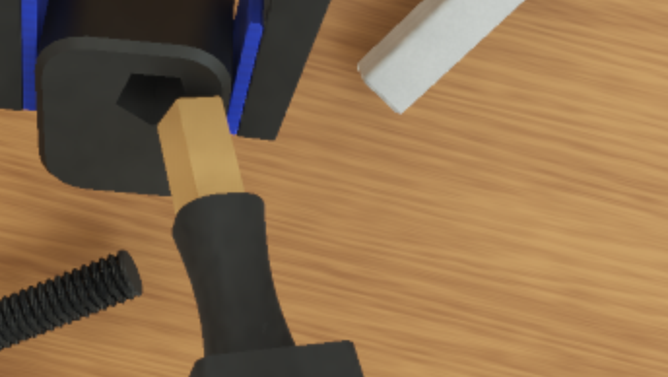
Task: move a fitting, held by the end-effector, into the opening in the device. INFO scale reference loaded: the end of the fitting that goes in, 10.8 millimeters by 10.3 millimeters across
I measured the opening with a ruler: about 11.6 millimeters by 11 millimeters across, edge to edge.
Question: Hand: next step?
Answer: Swing the fitting's back end 14 degrees to the left and 7 degrees toward the viewer, pivoting on its tip. Turn it 4 degrees anticlockwise, as seen from its back end. Move the fitting 6.1 mm to the left and 1.1 mm toward the viewer. Then slide it straight in.

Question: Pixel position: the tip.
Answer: [193, 115]

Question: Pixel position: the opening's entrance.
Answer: [154, 98]

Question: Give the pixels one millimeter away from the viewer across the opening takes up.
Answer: 4.6

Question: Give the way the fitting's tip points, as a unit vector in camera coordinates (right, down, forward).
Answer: [-0.18, -0.84, 0.51]

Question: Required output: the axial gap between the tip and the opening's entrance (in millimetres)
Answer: 1.7 mm

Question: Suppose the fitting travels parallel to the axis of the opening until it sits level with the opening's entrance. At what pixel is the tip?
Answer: [194, 107]
